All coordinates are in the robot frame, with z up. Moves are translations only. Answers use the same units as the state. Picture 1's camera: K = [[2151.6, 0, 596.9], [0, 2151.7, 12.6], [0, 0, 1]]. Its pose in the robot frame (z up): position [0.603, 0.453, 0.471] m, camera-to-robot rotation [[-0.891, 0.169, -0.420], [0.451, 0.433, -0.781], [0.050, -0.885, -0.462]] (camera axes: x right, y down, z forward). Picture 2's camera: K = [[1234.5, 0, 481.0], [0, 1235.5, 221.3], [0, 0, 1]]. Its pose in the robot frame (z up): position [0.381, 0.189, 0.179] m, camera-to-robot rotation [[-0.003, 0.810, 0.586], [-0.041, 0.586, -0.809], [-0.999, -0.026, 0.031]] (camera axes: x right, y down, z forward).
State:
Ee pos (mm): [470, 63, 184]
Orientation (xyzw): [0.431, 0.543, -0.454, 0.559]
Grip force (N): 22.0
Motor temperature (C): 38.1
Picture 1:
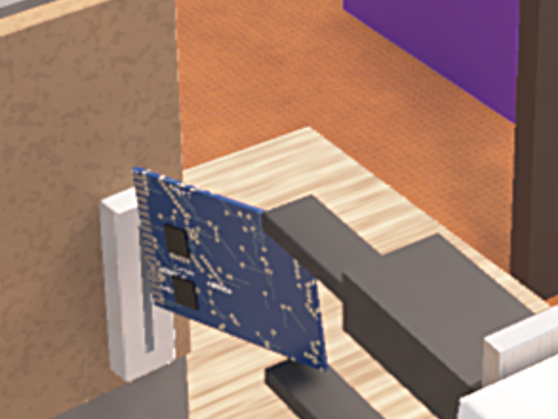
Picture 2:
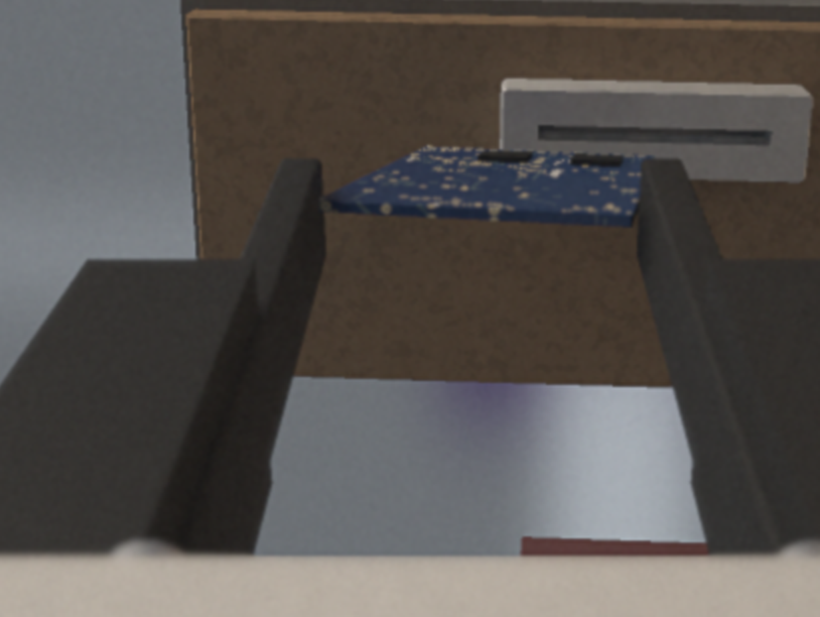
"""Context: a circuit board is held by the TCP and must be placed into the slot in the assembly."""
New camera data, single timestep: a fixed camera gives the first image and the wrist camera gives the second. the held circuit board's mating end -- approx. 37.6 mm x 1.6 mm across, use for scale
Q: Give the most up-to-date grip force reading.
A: 22.0 N
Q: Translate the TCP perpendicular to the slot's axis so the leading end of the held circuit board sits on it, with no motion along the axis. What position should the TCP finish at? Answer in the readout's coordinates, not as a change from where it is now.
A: [467, 62, 165]
